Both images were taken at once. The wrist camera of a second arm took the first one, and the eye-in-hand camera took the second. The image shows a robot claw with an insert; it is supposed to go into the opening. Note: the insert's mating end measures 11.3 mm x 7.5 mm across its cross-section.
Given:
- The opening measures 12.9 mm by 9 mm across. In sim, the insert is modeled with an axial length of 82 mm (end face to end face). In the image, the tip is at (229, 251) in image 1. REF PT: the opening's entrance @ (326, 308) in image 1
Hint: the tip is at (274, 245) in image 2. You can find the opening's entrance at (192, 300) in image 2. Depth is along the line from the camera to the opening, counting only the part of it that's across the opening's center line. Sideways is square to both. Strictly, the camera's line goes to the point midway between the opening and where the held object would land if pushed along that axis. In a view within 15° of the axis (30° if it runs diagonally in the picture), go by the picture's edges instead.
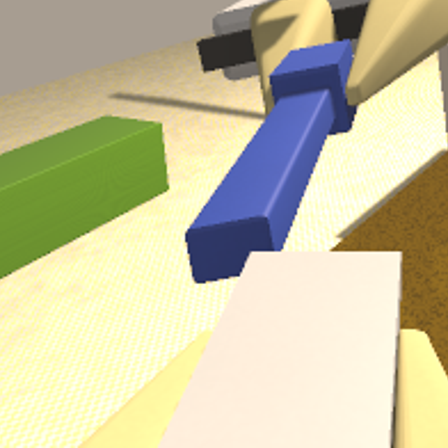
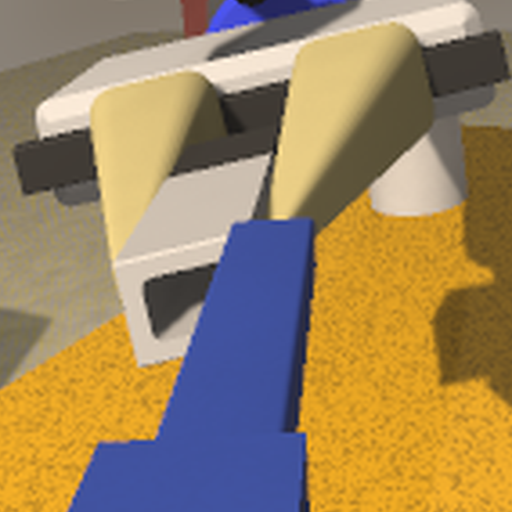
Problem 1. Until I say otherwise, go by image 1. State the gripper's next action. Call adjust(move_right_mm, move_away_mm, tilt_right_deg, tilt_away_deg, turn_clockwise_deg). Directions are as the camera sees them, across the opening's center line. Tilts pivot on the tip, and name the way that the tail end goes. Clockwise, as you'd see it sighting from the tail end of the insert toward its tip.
adjust(14.4, 0.9, 0, 0, -11)

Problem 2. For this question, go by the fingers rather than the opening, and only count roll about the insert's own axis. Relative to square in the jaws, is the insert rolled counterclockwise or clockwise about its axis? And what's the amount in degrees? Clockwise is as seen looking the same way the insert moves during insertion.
2° counterclockwise

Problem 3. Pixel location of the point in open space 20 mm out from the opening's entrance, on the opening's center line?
(345, 225)

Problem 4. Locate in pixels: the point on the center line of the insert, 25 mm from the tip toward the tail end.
(274, 168)

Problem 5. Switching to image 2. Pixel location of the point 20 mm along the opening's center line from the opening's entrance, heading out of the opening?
(162, 375)

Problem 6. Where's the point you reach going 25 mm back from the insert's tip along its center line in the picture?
(254, 333)

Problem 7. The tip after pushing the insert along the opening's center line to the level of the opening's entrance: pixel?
(276, 238)

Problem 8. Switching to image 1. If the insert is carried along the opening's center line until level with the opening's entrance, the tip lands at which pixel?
(223, 263)

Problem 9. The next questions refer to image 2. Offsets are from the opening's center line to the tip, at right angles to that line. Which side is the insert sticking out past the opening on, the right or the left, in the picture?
right

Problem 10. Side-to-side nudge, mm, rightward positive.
-8.4 mm
